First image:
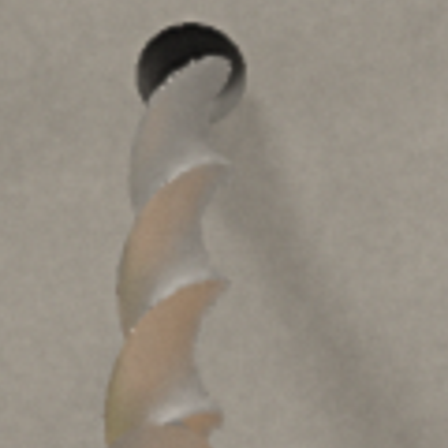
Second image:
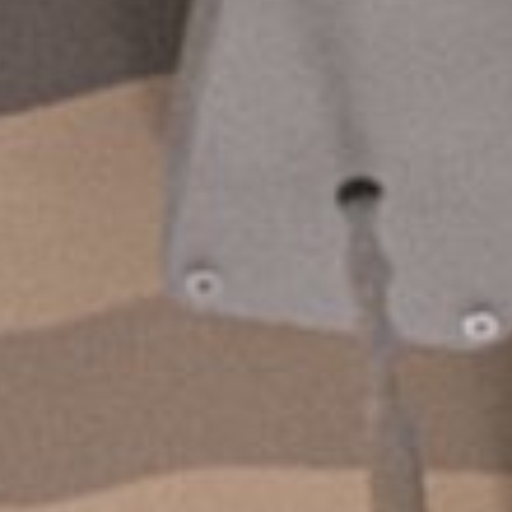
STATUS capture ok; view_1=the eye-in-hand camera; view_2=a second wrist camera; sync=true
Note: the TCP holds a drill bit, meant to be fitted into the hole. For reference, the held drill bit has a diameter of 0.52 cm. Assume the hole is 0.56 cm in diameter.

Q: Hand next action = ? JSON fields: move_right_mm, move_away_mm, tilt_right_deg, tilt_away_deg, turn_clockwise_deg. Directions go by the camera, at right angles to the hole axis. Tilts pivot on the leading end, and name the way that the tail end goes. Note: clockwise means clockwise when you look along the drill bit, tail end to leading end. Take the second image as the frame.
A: {"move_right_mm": -0.1, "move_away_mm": 0.0, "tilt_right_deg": 0, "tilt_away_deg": 0, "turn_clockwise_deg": 0}

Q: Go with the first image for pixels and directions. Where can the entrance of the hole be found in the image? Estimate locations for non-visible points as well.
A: (191, 75)

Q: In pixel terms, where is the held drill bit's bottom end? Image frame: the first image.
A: (187, 90)

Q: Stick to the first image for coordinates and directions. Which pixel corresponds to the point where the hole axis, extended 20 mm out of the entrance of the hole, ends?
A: (180, 238)

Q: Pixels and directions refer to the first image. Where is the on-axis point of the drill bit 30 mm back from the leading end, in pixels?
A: (169, 351)

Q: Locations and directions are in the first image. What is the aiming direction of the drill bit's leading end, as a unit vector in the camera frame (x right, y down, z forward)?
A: [0.04, -0.55, 0.84]

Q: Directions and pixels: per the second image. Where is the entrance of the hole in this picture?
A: (359, 196)

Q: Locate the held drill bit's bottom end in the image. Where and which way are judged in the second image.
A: (362, 205)

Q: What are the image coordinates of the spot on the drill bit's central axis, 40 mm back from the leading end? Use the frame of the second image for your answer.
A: (392, 449)

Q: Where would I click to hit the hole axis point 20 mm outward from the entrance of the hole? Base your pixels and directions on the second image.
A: (373, 306)

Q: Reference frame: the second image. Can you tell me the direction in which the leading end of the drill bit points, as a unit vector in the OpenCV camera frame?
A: [-0.01, -0.74, 0.67]

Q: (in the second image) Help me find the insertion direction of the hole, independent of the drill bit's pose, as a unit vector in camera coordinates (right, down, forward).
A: [-0.01, -0.74, 0.67]

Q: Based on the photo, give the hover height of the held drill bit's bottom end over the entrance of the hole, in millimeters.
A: 1.8 mm

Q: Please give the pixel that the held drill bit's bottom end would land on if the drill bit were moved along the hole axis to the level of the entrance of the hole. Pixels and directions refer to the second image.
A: (361, 196)

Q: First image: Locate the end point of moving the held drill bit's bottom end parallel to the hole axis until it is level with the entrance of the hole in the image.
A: (188, 77)
